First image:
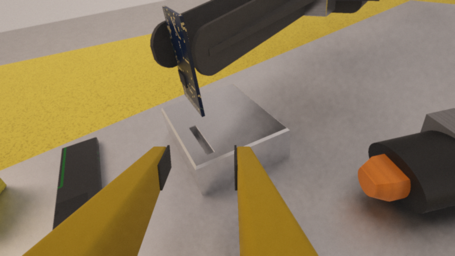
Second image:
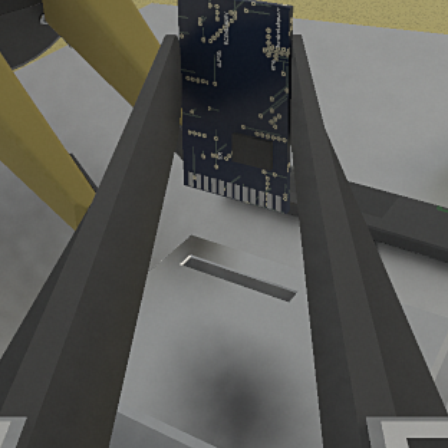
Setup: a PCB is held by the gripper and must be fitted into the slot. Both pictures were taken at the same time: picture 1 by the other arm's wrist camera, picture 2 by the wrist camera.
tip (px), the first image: (194, 105)
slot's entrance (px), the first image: (200, 138)
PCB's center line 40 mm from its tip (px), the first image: (174, 24)
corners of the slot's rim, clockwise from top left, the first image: (189, 127), (195, 125), (214, 151), (207, 154)
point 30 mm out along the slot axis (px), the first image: (188, 90)
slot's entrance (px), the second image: (237, 277)
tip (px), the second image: (235, 198)
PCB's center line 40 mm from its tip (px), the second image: (233, 24)
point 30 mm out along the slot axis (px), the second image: (237, 160)
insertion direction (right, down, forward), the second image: [0.00, 0.94, 0.33]
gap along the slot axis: 21.2 mm
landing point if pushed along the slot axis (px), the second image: (235, 279)
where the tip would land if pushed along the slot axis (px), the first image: (202, 138)

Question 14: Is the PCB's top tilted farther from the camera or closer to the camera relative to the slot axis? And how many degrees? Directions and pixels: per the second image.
farther, 0.1°

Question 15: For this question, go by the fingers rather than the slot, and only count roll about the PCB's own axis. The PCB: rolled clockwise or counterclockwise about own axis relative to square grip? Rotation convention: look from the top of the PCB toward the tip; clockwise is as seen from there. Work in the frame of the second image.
clockwise
